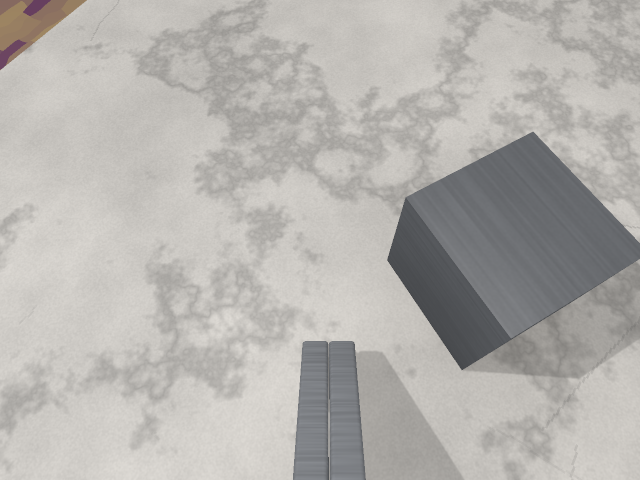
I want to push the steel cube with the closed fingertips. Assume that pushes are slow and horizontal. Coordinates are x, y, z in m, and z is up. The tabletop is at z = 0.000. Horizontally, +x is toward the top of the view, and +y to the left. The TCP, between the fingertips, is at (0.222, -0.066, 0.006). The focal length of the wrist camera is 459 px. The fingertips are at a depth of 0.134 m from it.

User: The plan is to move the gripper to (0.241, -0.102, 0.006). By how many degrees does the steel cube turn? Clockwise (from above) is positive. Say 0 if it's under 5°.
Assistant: 0
